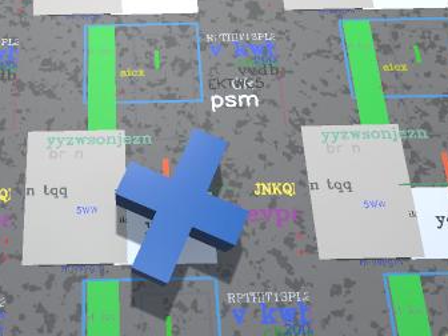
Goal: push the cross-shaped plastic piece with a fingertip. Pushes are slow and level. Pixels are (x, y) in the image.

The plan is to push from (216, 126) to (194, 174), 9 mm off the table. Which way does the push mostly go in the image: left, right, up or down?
down

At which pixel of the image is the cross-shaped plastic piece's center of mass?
(179, 207)

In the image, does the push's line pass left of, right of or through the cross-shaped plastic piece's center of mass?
Through it

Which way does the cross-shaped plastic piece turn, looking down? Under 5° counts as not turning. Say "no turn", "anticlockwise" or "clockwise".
no turn
